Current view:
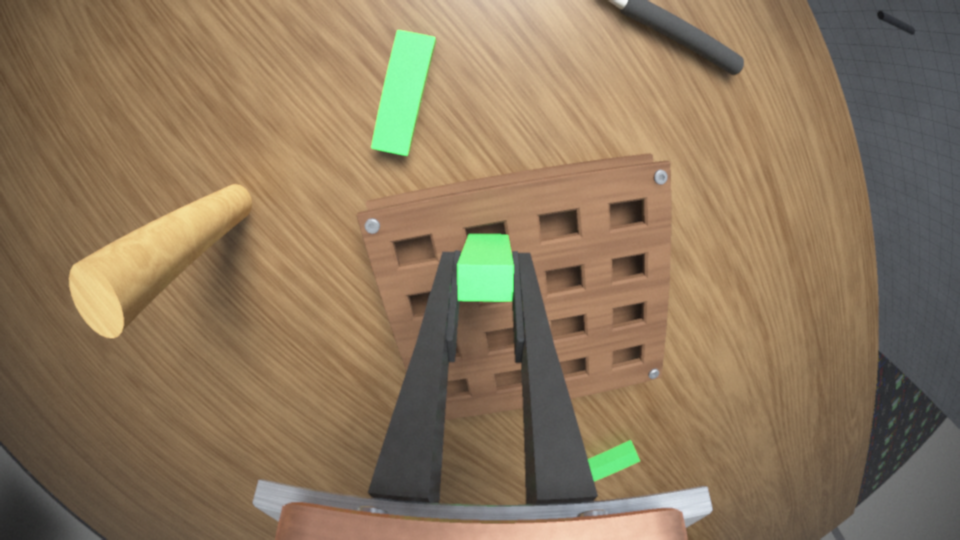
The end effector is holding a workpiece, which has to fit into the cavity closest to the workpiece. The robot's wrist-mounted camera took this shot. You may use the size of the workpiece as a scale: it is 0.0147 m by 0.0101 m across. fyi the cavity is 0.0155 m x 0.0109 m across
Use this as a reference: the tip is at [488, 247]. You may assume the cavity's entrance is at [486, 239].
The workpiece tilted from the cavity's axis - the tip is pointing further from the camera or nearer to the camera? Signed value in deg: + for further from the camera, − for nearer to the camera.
11.2

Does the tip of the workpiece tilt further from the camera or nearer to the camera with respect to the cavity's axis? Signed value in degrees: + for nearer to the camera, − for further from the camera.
-11.2

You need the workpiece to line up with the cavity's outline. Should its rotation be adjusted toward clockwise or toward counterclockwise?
It should be adjusted toward counterclockwise.

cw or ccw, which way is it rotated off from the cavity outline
cw
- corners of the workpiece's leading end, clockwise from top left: [469, 234], [508, 234], [507, 260], [469, 260]
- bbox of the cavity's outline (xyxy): [464, 222, 508, 255]
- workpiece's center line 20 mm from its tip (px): [487, 259]
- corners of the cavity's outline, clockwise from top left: [464, 229], [504, 222], [508, 248], [469, 255]
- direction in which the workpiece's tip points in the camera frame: [0.04, -0.24, 0.97]
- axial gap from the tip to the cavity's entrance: 5 mm
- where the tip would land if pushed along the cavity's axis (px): [487, 242]
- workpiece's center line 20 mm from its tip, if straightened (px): [492, 270]
